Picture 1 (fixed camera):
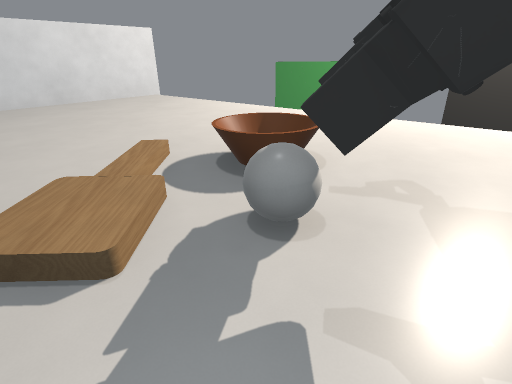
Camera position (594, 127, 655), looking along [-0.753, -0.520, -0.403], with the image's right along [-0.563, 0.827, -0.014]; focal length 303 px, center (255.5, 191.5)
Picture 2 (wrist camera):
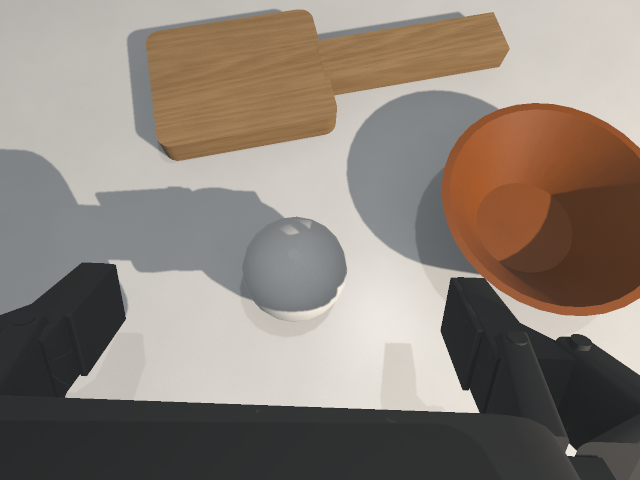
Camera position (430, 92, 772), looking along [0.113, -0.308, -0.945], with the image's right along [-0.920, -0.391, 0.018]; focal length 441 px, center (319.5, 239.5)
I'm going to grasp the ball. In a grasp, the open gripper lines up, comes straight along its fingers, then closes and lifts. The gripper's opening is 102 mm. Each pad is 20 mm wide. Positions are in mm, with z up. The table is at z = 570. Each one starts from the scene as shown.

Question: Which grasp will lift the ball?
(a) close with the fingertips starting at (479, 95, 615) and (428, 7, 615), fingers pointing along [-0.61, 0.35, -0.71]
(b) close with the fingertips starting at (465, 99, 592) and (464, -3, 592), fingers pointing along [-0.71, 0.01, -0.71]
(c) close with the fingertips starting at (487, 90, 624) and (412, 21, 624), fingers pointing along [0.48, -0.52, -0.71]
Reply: (b)
